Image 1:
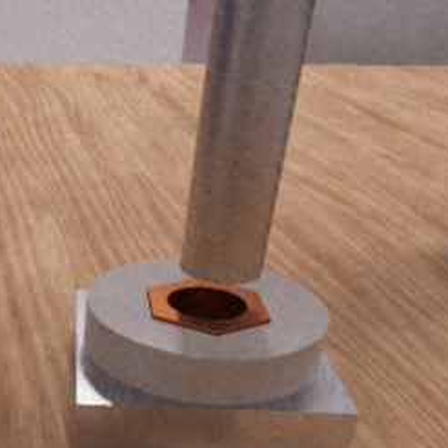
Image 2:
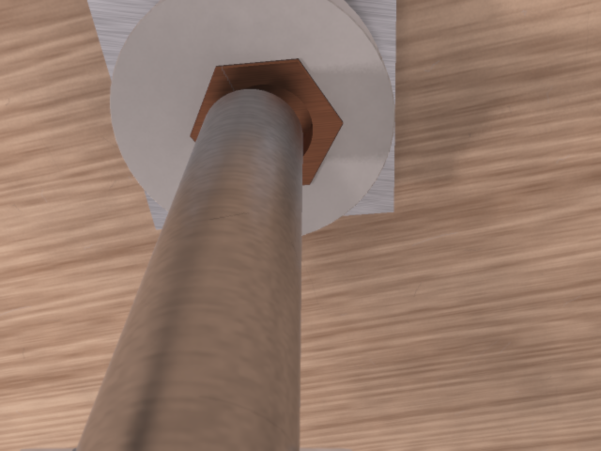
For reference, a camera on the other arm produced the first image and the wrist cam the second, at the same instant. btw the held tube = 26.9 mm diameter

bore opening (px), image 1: (206, 302)
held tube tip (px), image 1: (220, 268)
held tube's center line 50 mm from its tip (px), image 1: (246, 106)
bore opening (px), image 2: (265, 130)
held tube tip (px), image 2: (252, 137)
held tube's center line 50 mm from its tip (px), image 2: (231, 251)
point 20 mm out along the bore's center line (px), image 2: (261, 163)
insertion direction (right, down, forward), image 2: [0.00, -0.57, 0.82]
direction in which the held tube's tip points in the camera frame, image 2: [0.01, -0.57, 0.82]
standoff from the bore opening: 11.1 mm
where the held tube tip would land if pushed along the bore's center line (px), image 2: (255, 120)
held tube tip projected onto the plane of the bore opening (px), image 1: (215, 299)

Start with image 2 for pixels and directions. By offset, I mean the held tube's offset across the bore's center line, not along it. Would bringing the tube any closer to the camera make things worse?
Yes

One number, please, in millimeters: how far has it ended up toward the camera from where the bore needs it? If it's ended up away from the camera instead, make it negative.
+2.4 mm

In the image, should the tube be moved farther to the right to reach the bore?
Yes

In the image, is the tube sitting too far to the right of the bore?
No
